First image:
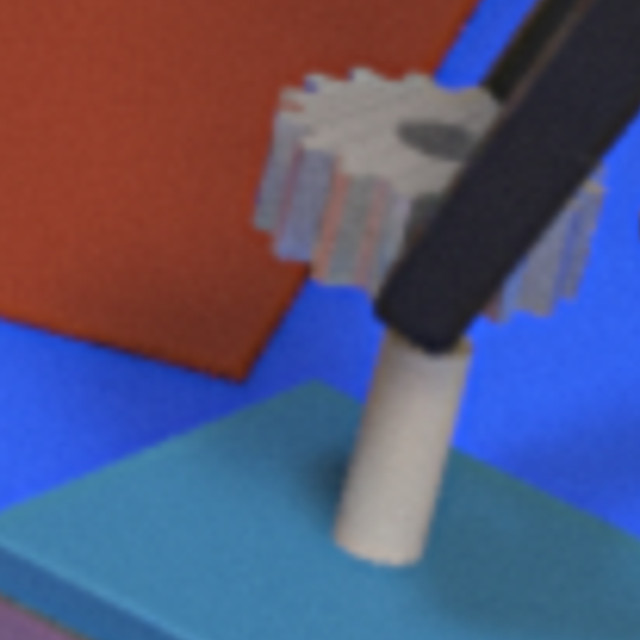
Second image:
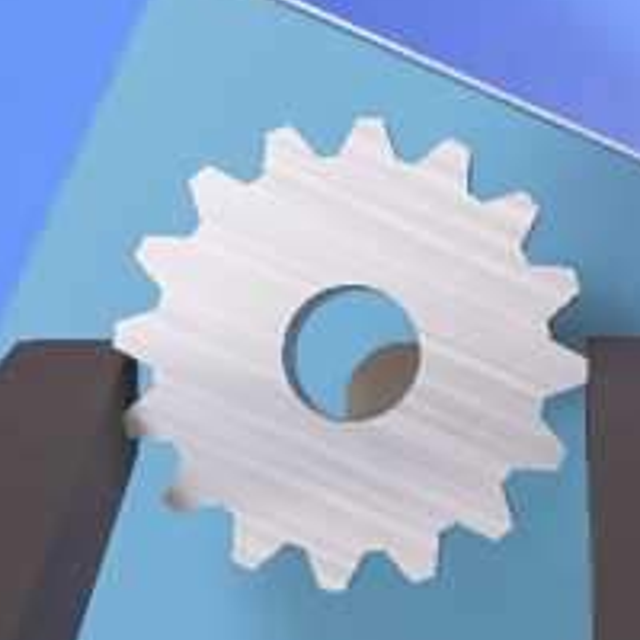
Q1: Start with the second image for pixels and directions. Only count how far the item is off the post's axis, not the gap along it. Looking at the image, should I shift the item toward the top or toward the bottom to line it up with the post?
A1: Shift it toward the bottom of the image.
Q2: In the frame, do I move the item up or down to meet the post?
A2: down
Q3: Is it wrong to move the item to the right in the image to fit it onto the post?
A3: No
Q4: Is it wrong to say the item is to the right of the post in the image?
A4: Yes
